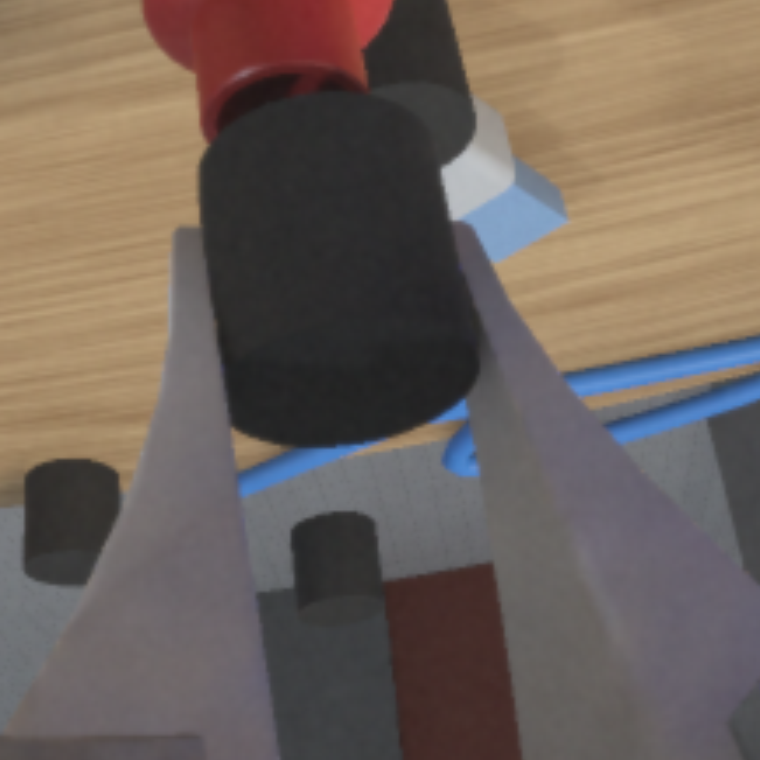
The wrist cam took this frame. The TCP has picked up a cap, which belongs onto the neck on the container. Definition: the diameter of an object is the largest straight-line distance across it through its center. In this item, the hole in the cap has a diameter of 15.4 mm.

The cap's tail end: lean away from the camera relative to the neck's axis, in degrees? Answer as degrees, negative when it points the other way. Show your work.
If it were straight, the cap would be seen about 53° from end-on
It's seen about 53° from end-on
Its tail end leans 53 - 53 = 0°
Answer: 0
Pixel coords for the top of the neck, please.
(286, 120)
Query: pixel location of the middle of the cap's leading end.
(316, 167)
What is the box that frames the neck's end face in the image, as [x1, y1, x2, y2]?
[200, 62, 372, 172]
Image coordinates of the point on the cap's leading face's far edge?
(325, 234)
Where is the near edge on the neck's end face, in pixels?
(277, 63)
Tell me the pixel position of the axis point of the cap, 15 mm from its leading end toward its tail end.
(338, 320)
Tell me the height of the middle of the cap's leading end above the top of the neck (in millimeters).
4.5
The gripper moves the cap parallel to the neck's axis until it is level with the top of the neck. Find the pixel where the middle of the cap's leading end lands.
(310, 125)
